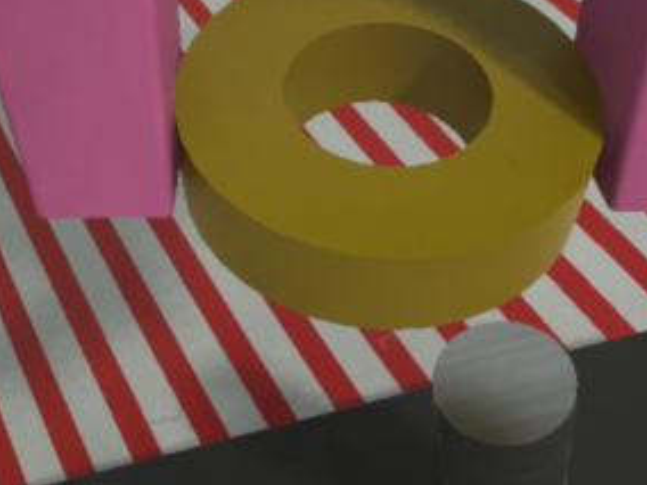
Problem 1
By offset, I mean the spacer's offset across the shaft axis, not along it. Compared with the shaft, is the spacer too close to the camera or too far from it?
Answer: Too far

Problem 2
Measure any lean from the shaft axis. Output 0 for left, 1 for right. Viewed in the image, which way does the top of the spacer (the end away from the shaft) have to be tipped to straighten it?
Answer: 0

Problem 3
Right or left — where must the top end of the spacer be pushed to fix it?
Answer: It must be pushed to the left.

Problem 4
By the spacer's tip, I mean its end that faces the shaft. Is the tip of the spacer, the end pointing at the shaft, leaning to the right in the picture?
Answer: No

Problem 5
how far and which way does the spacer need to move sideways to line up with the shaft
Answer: 9 mm right

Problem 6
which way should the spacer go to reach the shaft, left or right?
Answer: right
